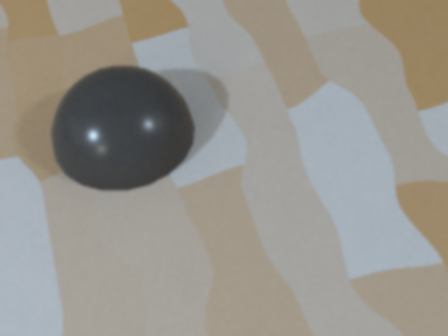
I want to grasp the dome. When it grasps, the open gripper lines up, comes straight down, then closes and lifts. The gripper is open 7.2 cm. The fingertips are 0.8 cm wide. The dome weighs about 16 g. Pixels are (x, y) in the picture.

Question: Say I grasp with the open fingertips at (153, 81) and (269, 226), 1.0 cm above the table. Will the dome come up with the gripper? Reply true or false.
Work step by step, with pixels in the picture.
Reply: Way in: a finger hits the dome at (139, 68).
Answer: false
